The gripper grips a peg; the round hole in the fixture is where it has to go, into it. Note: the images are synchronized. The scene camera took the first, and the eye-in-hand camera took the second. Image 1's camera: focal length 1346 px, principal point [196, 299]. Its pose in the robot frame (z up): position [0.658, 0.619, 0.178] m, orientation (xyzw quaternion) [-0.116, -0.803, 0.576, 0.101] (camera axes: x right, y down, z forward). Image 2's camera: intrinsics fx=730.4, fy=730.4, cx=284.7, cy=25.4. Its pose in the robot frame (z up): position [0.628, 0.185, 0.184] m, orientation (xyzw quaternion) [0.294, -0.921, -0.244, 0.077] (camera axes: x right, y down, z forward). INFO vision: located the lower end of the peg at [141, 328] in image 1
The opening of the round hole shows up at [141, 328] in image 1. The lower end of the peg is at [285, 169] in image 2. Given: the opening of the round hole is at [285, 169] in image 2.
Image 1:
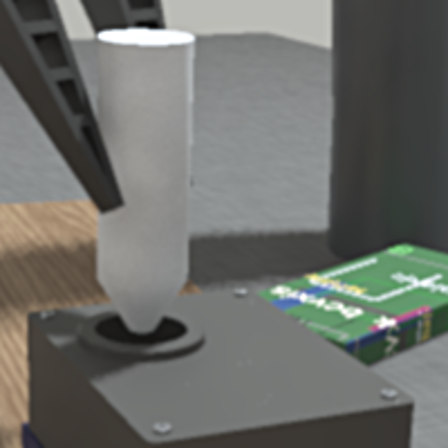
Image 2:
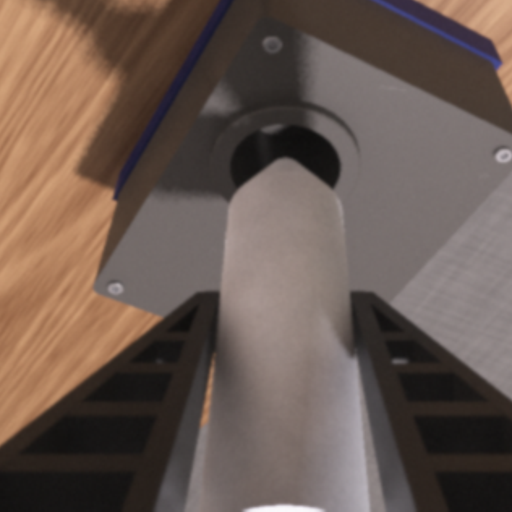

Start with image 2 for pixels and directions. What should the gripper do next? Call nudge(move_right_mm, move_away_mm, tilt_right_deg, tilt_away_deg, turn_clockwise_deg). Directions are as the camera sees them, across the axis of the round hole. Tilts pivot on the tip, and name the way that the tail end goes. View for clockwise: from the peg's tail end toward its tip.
nudge(0.0, -0.1, 0, 0, 0)
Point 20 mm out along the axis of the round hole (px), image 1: [142, 260]
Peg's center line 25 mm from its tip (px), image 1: [143, 242]
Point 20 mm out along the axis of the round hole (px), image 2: [285, 231]
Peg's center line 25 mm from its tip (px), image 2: [285, 250]
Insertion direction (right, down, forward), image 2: [0.00, -0.50, 0.87]
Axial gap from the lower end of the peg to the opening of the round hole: 0.02 cm
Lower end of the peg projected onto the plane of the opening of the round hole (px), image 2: [285, 169]
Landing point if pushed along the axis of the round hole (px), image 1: [141, 328]
